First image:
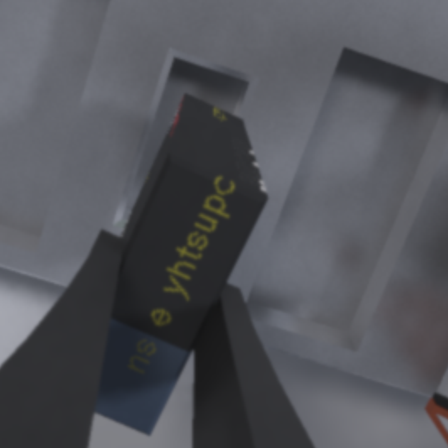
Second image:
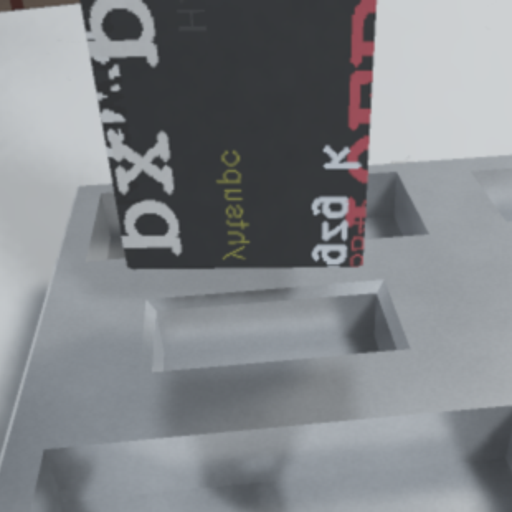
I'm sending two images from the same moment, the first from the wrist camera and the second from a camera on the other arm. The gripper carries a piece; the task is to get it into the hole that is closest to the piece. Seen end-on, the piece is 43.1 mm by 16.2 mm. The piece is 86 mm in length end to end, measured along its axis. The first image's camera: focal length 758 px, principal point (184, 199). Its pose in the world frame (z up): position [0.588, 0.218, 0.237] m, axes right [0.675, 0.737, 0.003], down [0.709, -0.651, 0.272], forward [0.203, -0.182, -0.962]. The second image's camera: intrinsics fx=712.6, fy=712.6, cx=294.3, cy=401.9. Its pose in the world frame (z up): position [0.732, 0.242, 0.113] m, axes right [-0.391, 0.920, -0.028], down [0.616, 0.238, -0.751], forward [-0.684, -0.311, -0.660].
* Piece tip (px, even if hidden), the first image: (179, 180)
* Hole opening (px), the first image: (184, 153)
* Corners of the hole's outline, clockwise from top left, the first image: (173, 57), (250, 82), (193, 243), (121, 221)
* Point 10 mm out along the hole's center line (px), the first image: (184, 161)
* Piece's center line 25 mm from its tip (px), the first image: (175, 204)
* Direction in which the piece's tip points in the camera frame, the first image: [0.03, -0.24, 0.97]
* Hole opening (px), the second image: (271, 322)
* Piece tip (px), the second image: (247, 250)
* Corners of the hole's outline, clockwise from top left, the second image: (154, 303), (377, 285), (398, 344), (150, 365)
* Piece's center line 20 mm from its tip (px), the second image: (241, 145)
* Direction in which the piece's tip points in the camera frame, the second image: [0.01, 0.78, 0.63]
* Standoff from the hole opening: 17 mm
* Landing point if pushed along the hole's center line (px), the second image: (253, 323)
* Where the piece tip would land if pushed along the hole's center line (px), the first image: (179, 165)
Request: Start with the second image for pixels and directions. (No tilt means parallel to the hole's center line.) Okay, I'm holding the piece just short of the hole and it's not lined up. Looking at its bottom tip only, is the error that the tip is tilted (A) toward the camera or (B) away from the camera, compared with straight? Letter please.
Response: A
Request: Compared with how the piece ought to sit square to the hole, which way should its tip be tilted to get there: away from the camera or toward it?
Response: Away from the camera
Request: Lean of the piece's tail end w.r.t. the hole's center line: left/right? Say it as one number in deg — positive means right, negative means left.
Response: 1.1
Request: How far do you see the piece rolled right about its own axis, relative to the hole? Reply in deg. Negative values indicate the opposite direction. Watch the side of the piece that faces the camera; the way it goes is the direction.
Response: -6.2
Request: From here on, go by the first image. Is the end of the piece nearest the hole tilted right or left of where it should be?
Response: right
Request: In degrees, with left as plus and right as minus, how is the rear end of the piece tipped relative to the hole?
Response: +1.8°
